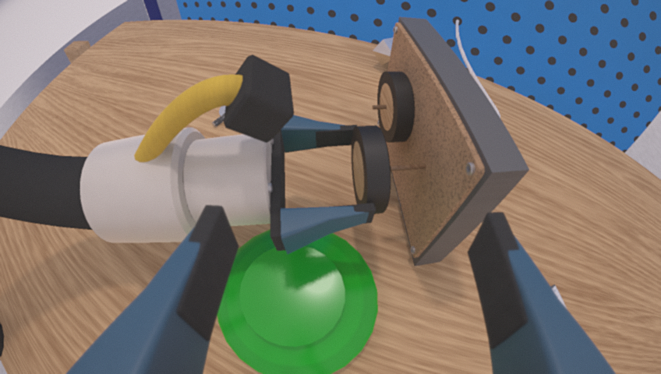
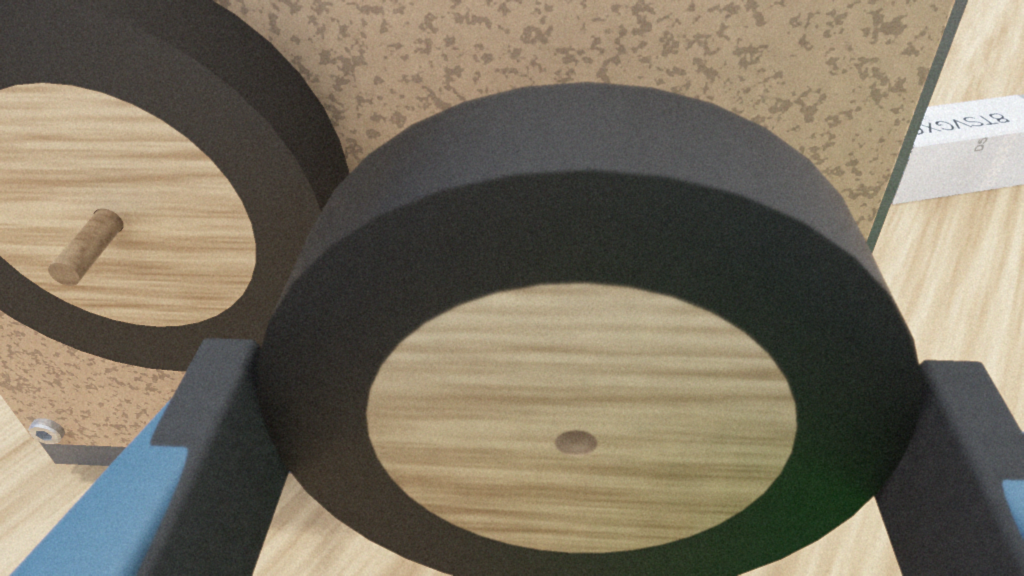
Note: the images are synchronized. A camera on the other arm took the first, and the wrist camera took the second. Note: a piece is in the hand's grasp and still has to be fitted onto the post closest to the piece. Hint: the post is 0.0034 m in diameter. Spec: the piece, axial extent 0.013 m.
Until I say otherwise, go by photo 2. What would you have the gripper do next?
It's lined up and straight, so guide it straight on.
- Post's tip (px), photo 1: (390, 168)
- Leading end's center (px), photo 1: (378, 169)
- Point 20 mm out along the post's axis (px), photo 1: (359, 170)
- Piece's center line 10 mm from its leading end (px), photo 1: (363, 170)
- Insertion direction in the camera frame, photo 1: [0.99, -0.08, 0.06]
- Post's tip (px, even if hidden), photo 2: (576, 286)
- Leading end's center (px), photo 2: (576, 336)
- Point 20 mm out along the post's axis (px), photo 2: (576, 436)
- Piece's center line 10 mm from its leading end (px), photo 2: (576, 415)
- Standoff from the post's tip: 7.6 mm
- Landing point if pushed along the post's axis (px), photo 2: (576, 286)
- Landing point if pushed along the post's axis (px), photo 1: (390, 168)
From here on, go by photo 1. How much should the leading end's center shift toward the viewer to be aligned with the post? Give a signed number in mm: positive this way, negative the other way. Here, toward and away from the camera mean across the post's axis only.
0.0
